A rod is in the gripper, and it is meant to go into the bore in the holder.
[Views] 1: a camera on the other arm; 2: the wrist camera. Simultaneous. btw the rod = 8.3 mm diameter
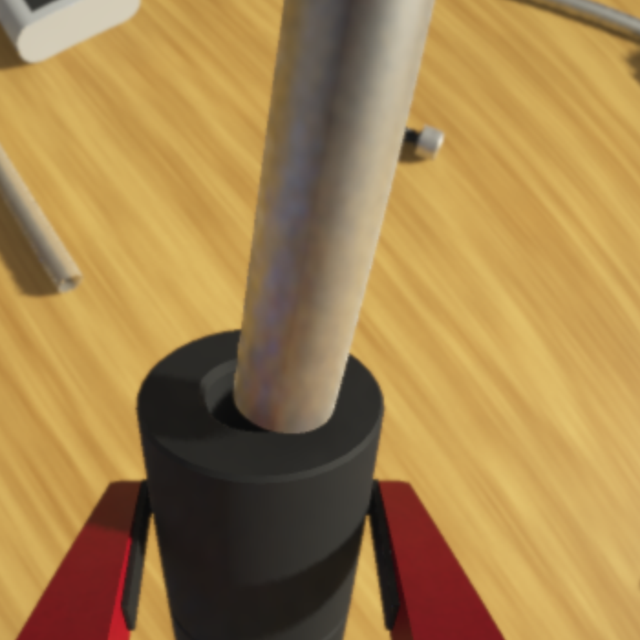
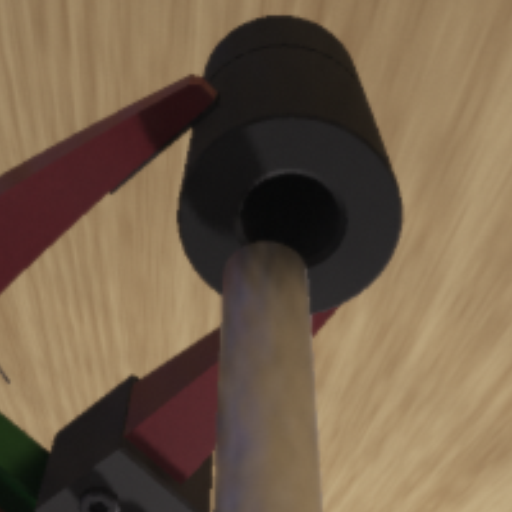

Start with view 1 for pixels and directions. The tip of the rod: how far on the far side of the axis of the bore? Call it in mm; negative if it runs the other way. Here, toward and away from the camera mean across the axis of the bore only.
-5
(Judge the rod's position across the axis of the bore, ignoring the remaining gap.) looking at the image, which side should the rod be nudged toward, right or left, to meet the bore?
left
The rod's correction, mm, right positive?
-2 mm
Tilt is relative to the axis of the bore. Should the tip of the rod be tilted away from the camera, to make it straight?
No
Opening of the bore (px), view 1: (260, 391)
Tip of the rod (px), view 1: (284, 396)
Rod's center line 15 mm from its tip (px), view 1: (315, 234)
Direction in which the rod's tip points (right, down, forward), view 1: [-0.11, 0.68, 0.72]
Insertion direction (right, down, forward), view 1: [0.00, 0.75, 0.66]
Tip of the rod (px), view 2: (265, 276)
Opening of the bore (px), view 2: (290, 221)
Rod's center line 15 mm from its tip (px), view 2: (266, 378)
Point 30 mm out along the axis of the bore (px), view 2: (302, 395)
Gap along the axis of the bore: 3 mm
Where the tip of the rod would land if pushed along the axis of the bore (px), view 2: (265, 261)
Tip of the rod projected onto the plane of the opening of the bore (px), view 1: (283, 426)
